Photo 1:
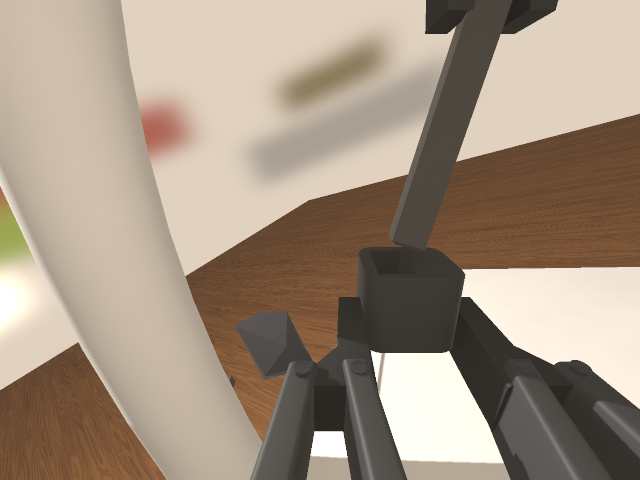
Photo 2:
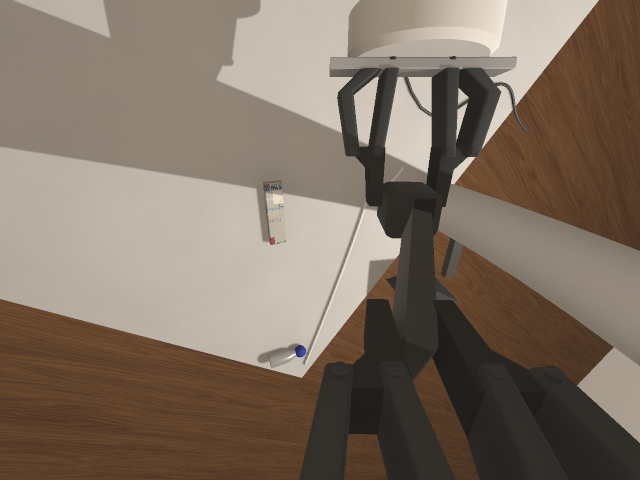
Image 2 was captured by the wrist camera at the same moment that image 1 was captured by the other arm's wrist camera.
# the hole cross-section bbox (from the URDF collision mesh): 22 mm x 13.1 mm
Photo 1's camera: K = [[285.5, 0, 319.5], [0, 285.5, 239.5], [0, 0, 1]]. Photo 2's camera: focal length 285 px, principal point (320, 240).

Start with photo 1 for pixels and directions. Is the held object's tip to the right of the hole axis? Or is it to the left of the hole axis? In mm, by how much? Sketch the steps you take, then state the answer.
Tip at (403, 244), hole at (391, 261)
Gap along the axis ≈ 5.3 mm
Pushed straight in, it lands at (402, 257)
Its miss has a component of 11.2 px to the right
Scale that way ≈ 2.76 px/mm
Offset = 11.2 / 2.76 = 4.1 mm
Answer: 4.1 mm right
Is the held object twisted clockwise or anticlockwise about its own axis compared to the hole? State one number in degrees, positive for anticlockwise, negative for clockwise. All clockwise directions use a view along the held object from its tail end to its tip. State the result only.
-11
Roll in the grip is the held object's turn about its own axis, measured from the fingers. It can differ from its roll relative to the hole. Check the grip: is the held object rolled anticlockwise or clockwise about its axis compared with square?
Clockwise
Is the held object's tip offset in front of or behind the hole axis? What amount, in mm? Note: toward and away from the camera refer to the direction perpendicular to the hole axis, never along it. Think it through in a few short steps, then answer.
Photo 1: tip at (403, 244), hole at (391, 261)
Photo 2: tip at (416, 224), hole at (423, 215)
Let g be the gap along the axis, d the offset away from photo 1's camera, and s the offset to the right in photo 1
s ≈ 4.1 mm
In photo 1 it looks 6.8 mm out along the axis: 0.92 g + 0.38 d - 0.01 s = 6.8
In photo 2 it looks -6.3 mm across the axis (right is positive): -0.88 d - 0.47 s = -6.3
Solving: g = 5.4 mm, d = 5.0 mm
Answer: 5.0 mm behind
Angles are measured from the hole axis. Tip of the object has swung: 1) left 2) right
1
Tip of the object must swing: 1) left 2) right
2
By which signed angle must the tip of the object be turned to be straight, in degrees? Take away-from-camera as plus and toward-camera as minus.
+13°
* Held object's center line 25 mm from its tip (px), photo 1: (426, 178)
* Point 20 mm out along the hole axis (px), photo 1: (395, 208)
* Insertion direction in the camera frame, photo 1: [0.00, 0.95, 0.32]
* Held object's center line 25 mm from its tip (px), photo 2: (415, 246)
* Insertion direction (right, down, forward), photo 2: [0.02, -0.41, 0.91]
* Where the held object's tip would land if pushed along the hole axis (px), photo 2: (413, 221)
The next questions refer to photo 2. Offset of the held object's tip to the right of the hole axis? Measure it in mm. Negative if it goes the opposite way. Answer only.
-5.3
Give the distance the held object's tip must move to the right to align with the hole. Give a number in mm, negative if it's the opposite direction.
5.3
